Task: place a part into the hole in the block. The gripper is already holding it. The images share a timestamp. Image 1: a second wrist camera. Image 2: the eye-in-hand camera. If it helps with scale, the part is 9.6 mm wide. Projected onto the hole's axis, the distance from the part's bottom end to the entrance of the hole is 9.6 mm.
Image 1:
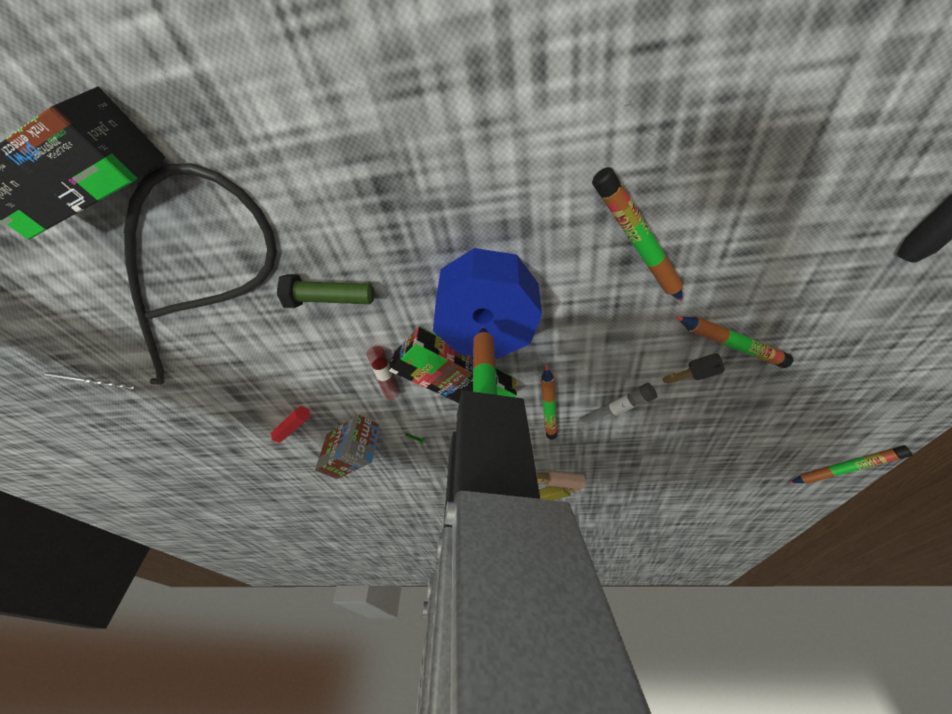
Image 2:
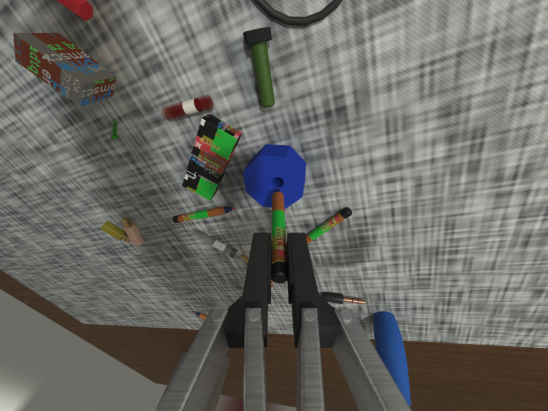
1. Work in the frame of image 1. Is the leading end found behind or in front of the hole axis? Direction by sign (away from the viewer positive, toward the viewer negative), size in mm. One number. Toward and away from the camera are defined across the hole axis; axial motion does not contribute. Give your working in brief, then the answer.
Image 1: leading end at (483, 326), hole at (483, 316)
Image 2: leading end at (277, 188), hole at (277, 182)
Let g be the gap along the axis, d the offset away from image 1's camera, and s the offset to the right in image 1
s ≈ 0.3 mm
In image 1 it looks 5.2 mm out along the axis: 0.67 g + 0.74 d = 5.2
In image 2 it looks 1.7 mm across the axis (right is positive): -0.9 d + 0.44 s = 1.7
Solving: g = 9.7 mm, d = -1.7 mm
Answer: -1.7
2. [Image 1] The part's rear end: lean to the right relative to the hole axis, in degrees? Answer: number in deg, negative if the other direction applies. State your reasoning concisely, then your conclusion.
Leading end at (483, 326)
30 mm back along its center line: (484, 364)
If it were straight, that would be at (481, 373)
The difference has a component of 2.0 px to the right
At about 2.28 px/mm, that's 2.0 / 2.28 = 0.9 mm
Its rear end leans asin(0.9 / 30) = 2° that way, so its leading end points to the left
Answer: +2
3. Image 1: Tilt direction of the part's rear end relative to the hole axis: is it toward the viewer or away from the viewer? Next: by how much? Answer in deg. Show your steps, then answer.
Leading end at (483, 326)
30 mm back along its center line: (484, 364)
If it were straight, that would be at (481, 373)
The difference has a component of 8.6 px toward the viewer
At about 1.46 px/mm, that's 8.6 / 1.46 = 5.9 mm
Its rear end leans asin(5.9 / 30) = 11° that way, so its leading end points away from the viewer
Answer: 11° toward
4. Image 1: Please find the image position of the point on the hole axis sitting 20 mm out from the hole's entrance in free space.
(482, 344)
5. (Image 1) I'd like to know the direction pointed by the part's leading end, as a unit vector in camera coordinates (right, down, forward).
[0.00, -0.61, 0.79]
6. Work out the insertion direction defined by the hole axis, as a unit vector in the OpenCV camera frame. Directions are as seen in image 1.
[0.03, -0.75, 0.66]
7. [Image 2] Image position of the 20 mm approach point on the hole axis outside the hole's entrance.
(273, 195)
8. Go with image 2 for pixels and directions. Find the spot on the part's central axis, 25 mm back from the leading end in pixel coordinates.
(278, 206)
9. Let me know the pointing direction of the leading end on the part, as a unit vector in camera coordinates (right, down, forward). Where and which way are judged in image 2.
[0.00, -0.61, 0.79]
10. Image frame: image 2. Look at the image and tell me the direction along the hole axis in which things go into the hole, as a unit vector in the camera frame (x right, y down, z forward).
[0.20, -0.60, 0.77]
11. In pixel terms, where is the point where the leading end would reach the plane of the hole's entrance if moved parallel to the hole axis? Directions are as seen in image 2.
(279, 182)
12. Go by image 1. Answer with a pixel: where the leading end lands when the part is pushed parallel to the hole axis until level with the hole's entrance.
(483, 313)
